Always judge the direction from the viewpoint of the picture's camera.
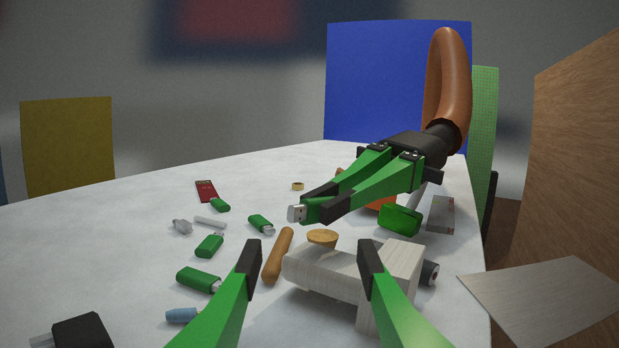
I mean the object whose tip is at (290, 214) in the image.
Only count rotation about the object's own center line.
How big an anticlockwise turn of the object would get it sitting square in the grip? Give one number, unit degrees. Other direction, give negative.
-7
